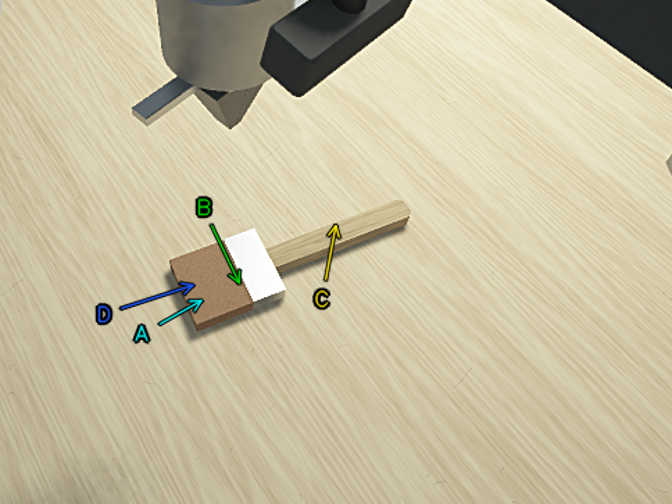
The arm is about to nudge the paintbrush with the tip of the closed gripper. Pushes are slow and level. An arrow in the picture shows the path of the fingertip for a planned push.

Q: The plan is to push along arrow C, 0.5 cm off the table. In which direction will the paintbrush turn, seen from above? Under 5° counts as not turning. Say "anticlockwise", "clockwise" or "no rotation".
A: anticlockwise
